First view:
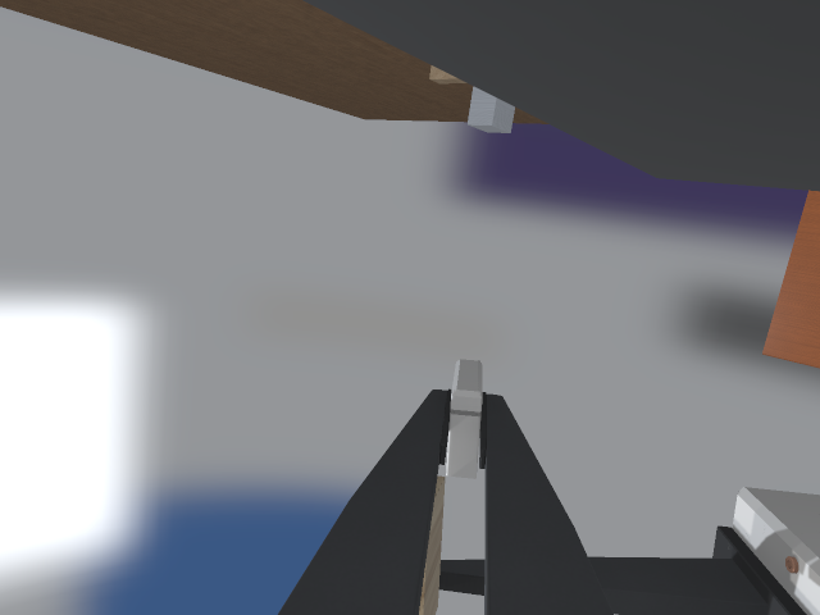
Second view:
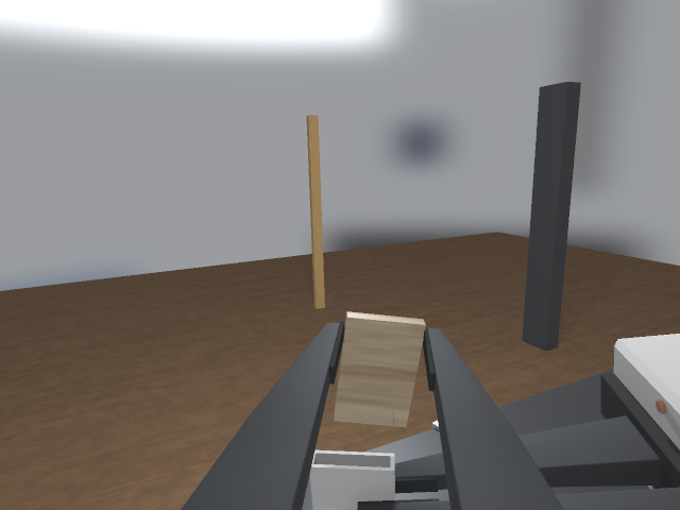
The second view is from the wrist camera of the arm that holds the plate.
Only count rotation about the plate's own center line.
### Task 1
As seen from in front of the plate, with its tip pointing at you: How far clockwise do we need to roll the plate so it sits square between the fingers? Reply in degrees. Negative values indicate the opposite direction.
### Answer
-6

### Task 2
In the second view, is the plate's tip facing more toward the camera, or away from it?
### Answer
Away

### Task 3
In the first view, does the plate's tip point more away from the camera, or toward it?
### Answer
Toward

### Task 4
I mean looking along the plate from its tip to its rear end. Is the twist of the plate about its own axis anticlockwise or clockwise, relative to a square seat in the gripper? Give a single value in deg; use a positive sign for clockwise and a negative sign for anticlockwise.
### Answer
6

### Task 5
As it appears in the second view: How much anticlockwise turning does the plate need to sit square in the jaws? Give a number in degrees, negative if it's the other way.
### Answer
-6
